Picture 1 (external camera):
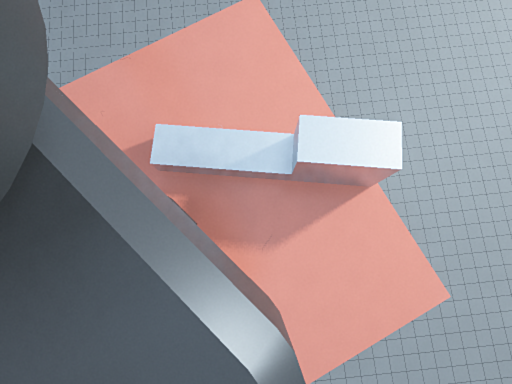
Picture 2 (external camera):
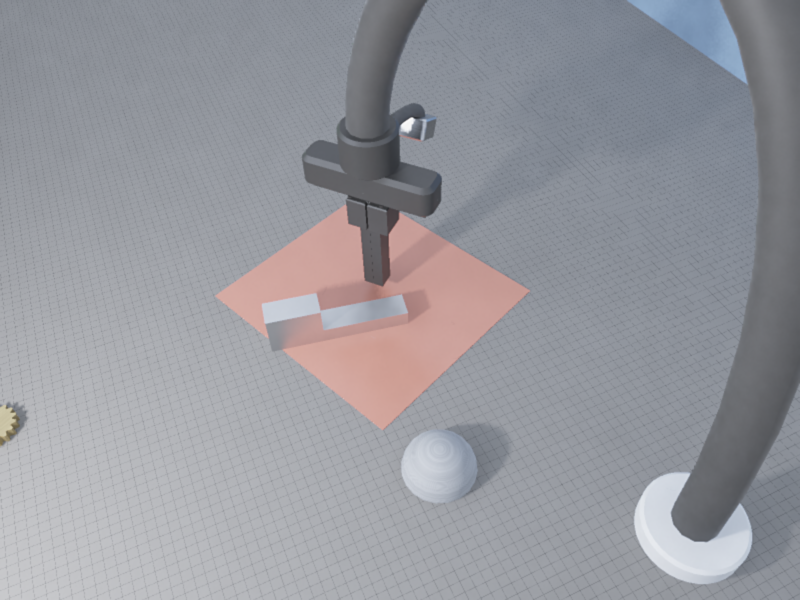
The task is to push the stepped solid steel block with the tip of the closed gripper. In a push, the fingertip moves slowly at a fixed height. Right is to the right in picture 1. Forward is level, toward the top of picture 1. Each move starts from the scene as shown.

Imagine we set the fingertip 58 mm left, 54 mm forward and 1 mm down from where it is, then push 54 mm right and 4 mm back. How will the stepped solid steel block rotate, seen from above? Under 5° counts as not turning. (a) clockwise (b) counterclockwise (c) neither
c

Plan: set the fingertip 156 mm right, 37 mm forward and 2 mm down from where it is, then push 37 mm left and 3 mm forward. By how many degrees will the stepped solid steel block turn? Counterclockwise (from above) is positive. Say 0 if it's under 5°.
0

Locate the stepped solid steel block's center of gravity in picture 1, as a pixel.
[293, 153]
